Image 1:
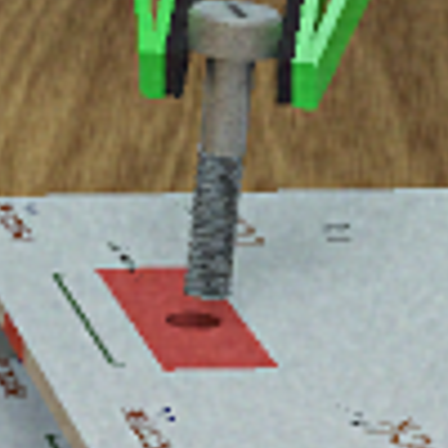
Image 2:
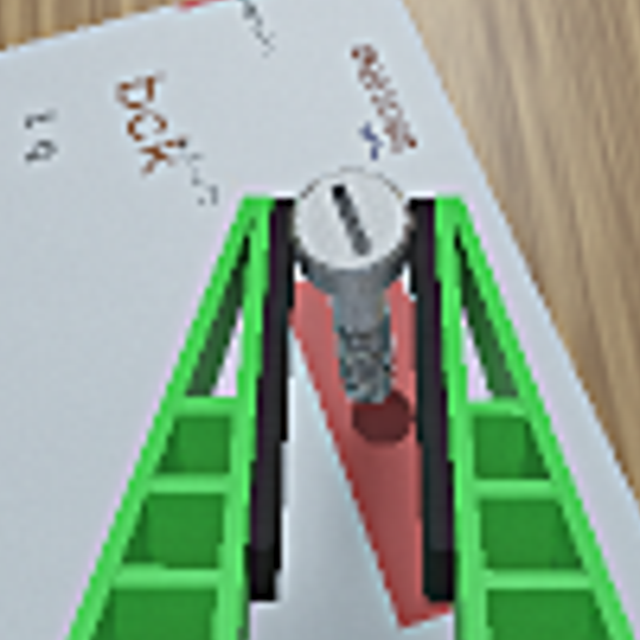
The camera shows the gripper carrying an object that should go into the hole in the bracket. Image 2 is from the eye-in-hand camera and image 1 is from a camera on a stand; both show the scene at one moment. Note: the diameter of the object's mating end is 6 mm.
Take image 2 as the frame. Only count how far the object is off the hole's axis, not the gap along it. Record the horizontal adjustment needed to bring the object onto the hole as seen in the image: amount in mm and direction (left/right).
1.7 mm right
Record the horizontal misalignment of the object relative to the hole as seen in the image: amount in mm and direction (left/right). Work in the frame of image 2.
1.7 mm left
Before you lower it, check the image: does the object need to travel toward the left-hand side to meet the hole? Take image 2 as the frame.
No
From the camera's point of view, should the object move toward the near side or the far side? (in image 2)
Toward the near side.
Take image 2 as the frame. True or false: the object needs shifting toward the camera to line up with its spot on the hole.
True
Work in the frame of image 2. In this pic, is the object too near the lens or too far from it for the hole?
Too far
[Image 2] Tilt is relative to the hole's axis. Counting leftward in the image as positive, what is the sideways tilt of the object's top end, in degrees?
3.1°
